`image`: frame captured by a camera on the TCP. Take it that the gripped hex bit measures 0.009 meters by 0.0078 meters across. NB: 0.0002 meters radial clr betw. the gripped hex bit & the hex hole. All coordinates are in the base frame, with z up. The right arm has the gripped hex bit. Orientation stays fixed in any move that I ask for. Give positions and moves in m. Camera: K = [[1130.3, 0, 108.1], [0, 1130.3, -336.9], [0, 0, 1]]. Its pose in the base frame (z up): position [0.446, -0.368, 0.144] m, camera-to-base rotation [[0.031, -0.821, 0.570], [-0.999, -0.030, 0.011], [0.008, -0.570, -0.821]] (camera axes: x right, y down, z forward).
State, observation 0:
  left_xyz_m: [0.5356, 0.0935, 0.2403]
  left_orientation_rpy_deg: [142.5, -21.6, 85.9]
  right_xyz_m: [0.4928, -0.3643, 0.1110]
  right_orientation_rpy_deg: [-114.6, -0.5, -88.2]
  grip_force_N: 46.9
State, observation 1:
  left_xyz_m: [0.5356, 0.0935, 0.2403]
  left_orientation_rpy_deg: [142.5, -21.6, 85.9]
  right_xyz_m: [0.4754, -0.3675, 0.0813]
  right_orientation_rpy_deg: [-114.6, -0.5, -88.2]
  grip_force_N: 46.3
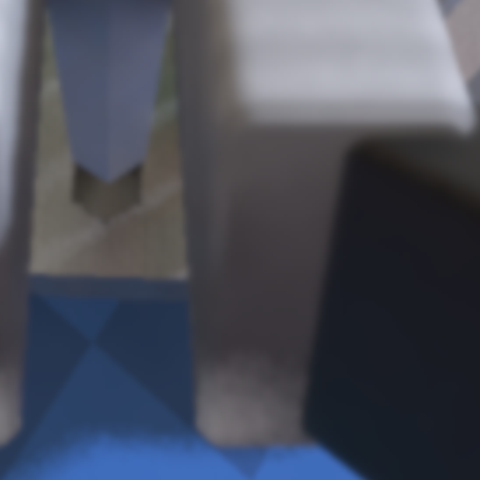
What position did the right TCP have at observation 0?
[0.4928, -0.3643, 0.1110]
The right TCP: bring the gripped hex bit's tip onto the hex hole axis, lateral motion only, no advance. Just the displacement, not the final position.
[0.0000, 0.0000, 0.0000]
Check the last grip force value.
46.3 N
